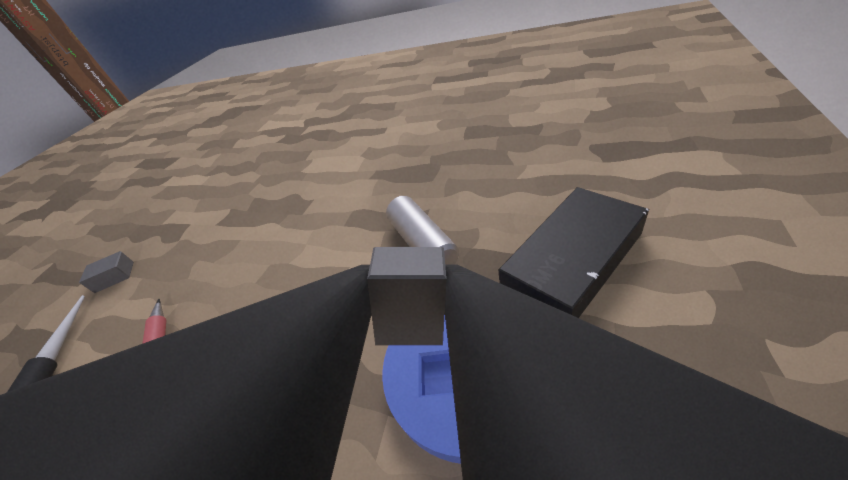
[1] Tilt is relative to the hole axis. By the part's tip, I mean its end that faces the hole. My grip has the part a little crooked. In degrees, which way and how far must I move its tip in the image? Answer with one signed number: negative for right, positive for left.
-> -15°
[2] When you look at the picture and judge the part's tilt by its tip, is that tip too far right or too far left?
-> The tip is too far left.
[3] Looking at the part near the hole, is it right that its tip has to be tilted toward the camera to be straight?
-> No
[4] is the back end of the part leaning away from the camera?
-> yes
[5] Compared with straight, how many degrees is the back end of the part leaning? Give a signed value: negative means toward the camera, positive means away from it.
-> +5°
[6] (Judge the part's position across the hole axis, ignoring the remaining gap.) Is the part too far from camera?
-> No
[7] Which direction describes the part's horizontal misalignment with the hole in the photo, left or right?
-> Left
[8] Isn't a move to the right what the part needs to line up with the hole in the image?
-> Yes
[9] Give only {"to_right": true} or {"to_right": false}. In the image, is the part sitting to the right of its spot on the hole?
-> {"to_right": false}
